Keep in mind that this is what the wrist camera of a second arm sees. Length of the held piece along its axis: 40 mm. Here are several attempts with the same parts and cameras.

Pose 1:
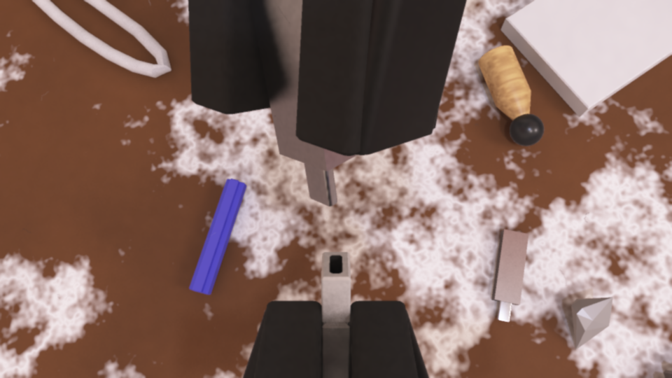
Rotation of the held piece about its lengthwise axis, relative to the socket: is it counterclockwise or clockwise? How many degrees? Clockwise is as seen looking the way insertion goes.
counterclockwise, 44°
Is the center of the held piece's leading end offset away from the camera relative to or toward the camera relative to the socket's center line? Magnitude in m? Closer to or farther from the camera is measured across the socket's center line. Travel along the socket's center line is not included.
away, 0.001 m
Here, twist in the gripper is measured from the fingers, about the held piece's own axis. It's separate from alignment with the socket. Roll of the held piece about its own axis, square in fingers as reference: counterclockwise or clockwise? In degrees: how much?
clockwise, 5°
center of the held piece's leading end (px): (323, 200)
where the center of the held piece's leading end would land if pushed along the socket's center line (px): (324, 261)
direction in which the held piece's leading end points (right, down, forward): [0.12, 0.87, 0.48]

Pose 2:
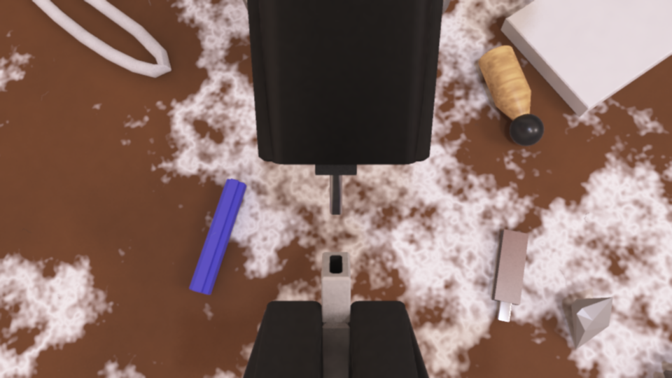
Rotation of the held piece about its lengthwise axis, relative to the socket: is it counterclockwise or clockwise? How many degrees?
0°
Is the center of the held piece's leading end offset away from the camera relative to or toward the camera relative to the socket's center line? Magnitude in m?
0.000 m
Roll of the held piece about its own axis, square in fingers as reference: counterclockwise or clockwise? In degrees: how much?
0°
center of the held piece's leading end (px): (336, 207)
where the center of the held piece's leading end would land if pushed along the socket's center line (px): (336, 264)
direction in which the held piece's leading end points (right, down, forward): [0.00, 0.91, 0.42]

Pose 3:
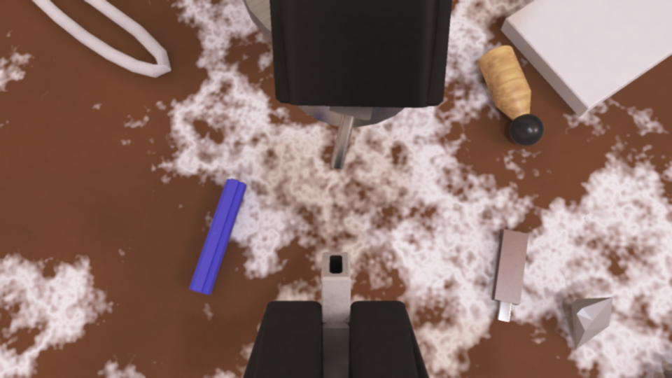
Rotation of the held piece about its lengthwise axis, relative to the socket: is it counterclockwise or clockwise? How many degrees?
clockwise, 1°
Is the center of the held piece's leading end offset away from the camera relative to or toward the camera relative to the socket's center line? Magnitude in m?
0.000 m
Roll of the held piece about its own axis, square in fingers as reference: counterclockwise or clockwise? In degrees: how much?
counterclockwise, 3°
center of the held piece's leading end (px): (336, 166)
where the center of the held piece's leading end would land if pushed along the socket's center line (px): (336, 264)
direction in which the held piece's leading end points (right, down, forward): [-0.22, 0.97, 0.13]

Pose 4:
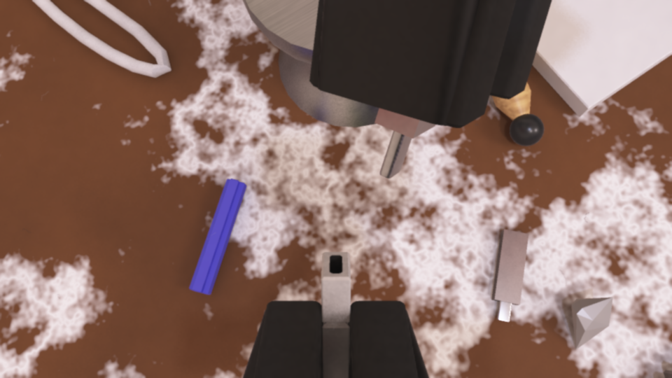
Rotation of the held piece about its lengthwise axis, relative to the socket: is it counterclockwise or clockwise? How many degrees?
clockwise, 28°
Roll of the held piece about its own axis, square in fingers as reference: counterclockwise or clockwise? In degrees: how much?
counterclockwise, 4°
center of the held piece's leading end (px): (389, 172)
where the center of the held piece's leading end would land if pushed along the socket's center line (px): (385, 264)
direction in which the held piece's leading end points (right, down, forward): [-0.26, 0.87, 0.41]

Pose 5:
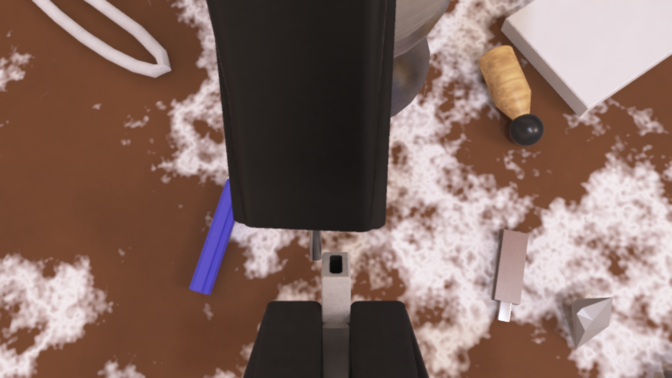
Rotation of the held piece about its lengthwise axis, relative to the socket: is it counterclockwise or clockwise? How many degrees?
counterclockwise, 6°
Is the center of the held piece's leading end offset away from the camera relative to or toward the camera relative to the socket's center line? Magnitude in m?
away, 0.003 m
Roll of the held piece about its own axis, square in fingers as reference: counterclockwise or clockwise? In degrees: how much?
counterclockwise, 10°
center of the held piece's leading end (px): (315, 252)
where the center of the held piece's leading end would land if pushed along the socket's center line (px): (315, 253)
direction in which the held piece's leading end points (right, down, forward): [0.00, 0.91, 0.42]

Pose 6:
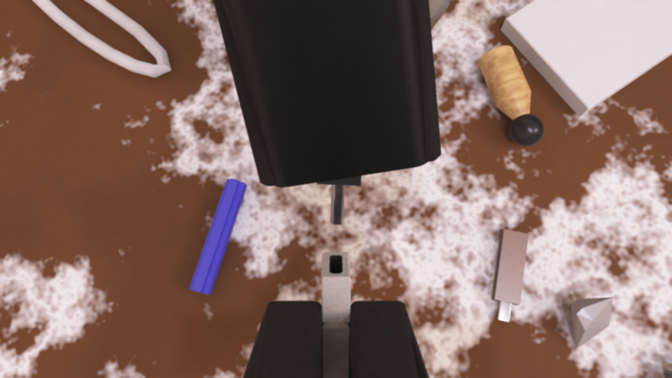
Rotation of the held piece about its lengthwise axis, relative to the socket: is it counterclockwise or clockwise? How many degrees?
0°
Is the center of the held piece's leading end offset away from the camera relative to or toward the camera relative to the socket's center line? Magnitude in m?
toward, 0.003 m
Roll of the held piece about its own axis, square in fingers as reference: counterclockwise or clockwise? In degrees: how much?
0°
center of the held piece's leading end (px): (336, 216)
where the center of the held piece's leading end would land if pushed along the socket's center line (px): (336, 275)
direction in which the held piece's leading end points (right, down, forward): [-0.04, 0.90, 0.44]

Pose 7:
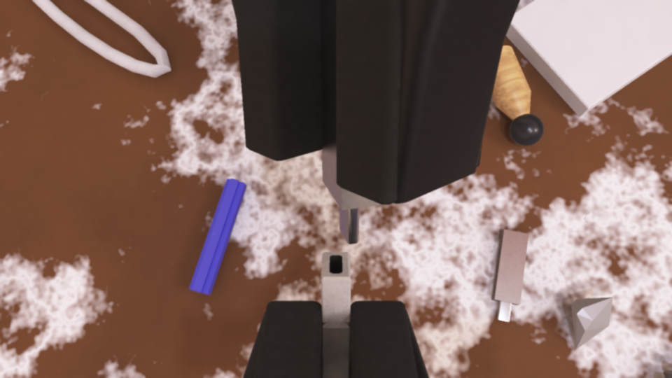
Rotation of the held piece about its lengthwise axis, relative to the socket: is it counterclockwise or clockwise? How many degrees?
counterclockwise, 16°
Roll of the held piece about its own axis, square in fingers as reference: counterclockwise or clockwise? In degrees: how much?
clockwise, 26°
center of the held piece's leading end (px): (348, 236)
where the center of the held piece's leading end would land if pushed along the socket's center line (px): (348, 264)
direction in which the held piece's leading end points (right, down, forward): [0.00, 0.91, 0.42]

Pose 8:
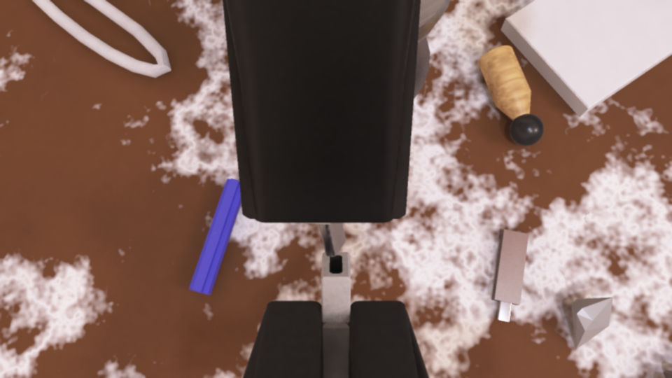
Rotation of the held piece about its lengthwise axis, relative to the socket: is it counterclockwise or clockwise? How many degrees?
clockwise, 23°
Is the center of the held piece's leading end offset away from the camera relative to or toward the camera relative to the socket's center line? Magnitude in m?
0.000 m
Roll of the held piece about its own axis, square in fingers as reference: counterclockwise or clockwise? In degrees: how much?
clockwise, 23°
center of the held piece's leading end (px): (336, 247)
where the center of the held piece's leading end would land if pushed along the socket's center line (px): (336, 263)
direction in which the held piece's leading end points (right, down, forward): [0.18, 0.89, 0.42]
